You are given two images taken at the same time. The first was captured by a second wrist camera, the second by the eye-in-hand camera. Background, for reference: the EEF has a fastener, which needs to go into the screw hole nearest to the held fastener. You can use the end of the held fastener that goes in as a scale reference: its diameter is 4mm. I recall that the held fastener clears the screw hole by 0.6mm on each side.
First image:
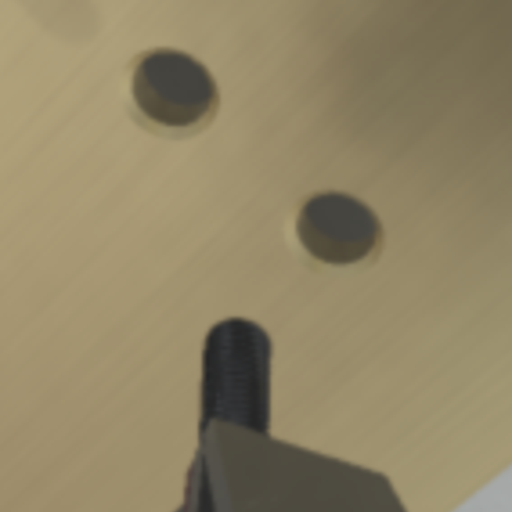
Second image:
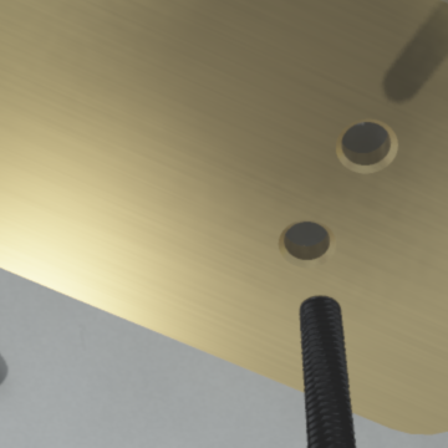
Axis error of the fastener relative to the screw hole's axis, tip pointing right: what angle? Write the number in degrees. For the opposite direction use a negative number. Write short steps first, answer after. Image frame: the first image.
Tip at x=237, y=343
10 mm back along its center line: x=233, y=450
If it were straight, that would be at x=196, y=443
The difference has a component of 37.4 px right
At about 18.52 px/mm, that's 37.4 / 18.52 = 2.0 mm
Its back end leans asin(2.0 / 10) = 12° that way, so its tip points left
=> -12
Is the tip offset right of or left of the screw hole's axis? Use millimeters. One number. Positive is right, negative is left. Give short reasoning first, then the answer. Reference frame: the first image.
Tip at x=237, y=343, screw hole at x=333, y=234
Gap along the axis ≈ 15.3 mm
Pushed straight in, it lands at x=291, y=213
Its miss has a component of 47.1 px left
Scale that way ≈ 15.93 px/mm
Offset = 47.1 / 15.93 = 3.0 mm
=> -3.0
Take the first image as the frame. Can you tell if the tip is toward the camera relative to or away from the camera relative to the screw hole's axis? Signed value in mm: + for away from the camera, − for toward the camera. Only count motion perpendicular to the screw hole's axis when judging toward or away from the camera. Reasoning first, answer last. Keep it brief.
The first image: tip at x=237, y=343, screw hole at x=333, y=234
The second image: tip at x=319, y=308, screw hole at x=307, y=244
Let g be the gap along the axis, d the offset away from the first image's camera, and s the offset to the right in the first image
s ≈ -3.0 mm
In the first image it looks 7.8 mm out along the axis: 0.53 g + 0.84 d + 0.02 s = 7.8
In the second image it looks 6.0 mm out along the axis: 0.55 g - 0.13 d + 0.83 s = 6.0
Solving: g = 15.4 mm, d = -0.3 mm
=> -0.3
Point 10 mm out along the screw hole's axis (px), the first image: x=301, y=318
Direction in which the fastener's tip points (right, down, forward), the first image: [0.04, -0.55, 0.84]
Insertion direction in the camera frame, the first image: [0.24, -0.51, 0.83]
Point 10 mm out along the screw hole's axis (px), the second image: x=311, y=299
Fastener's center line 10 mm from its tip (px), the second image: x=327, y=400
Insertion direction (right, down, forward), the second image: [0.11, -0.41, 0.91]
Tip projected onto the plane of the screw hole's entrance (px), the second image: x=312, y=221
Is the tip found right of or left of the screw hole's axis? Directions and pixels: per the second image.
Right
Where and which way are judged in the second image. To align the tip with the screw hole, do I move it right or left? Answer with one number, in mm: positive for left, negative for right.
0.8
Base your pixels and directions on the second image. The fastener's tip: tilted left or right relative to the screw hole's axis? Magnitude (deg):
0°
